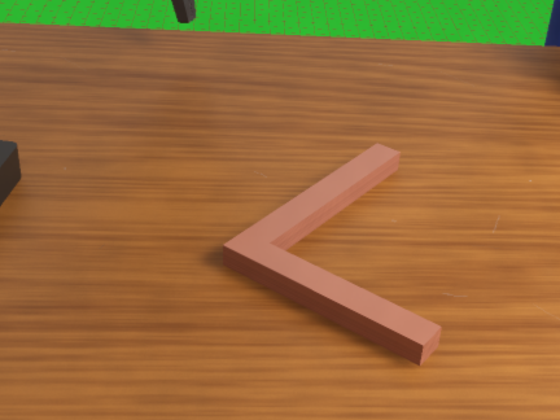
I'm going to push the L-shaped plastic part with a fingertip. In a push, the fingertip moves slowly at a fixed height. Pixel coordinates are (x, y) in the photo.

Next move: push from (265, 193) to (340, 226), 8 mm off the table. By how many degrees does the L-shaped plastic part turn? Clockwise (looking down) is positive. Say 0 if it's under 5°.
9
